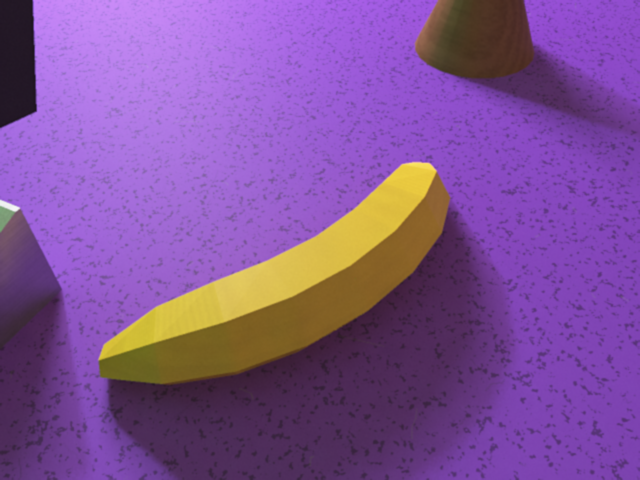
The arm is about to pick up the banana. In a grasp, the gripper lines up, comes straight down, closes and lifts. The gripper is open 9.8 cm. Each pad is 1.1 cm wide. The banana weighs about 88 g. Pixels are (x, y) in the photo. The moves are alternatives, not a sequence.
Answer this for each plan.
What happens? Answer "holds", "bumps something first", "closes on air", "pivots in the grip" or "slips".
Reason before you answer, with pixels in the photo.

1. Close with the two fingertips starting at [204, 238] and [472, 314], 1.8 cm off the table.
Way in: clear.
The fingers overlap it by 1.2 cm from their tips.
They meet a corner or a slope.
That's too steep for friction to hold.
Answer: slips

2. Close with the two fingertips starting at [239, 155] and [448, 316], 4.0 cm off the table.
Way in: clear.
Between the pads: nothing. They close 1.0 cm short of it.
Answer: closes on air
